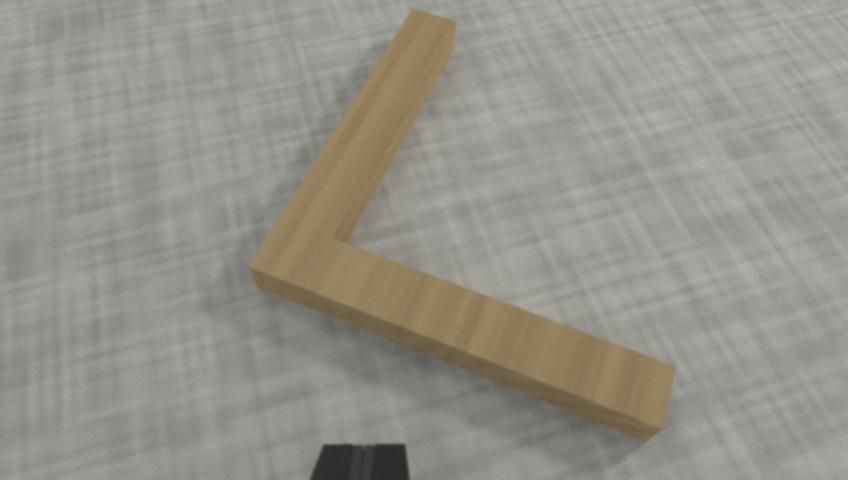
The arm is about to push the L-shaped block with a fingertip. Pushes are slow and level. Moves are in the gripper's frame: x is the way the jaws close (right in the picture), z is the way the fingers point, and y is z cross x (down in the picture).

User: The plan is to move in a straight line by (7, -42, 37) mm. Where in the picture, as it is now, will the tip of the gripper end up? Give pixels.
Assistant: (397, 262)

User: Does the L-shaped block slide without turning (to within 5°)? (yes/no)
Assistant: yes

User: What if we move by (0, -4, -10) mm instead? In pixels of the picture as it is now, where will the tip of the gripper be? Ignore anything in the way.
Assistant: (361, 477)
